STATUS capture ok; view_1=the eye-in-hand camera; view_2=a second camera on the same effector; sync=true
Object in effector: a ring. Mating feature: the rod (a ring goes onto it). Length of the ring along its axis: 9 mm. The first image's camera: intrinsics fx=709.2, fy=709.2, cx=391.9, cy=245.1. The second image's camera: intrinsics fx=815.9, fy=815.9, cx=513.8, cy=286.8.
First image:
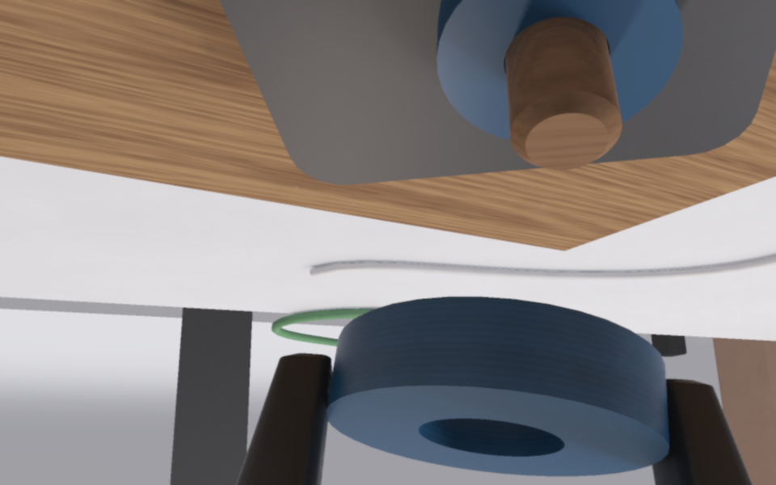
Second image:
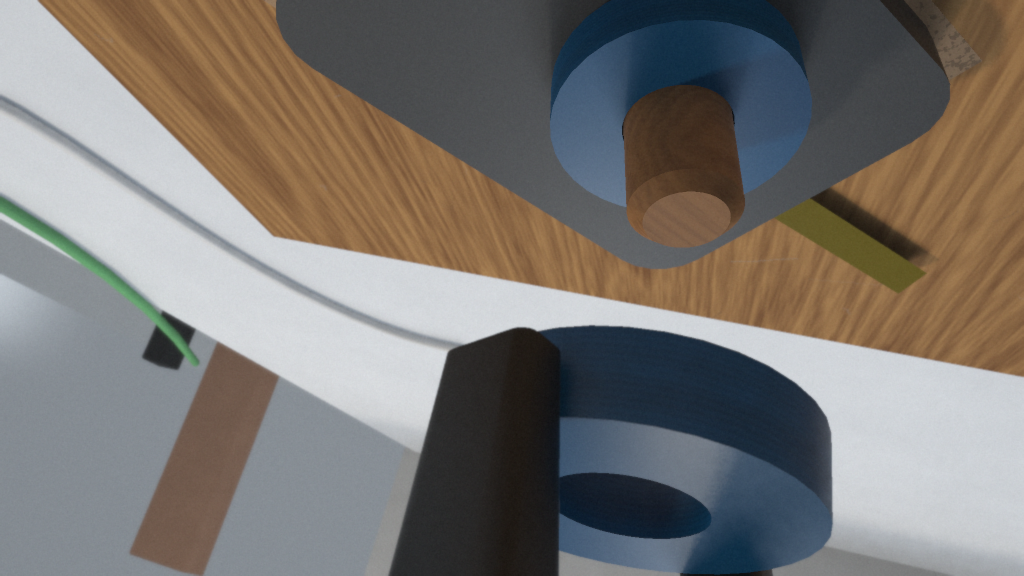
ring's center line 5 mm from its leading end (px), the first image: [492, 404]
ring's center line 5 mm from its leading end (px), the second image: [630, 470]
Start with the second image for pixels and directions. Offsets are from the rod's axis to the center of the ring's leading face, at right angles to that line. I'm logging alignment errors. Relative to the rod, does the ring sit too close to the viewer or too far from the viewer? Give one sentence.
It sits too close to the viewer.
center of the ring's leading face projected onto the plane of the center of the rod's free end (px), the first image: [487, 151]
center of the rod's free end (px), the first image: [566, 142]
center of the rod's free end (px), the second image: [686, 220]
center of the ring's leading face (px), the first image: [495, 362]
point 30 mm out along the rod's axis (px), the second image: [705, 432]
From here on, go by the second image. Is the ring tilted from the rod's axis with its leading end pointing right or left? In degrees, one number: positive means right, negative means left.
9
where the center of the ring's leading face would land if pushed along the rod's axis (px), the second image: [627, 182]
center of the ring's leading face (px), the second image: [636, 423]
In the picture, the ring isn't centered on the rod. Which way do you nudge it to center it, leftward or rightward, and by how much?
Rightward, 7.0 mm
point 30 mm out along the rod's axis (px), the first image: [590, 335]
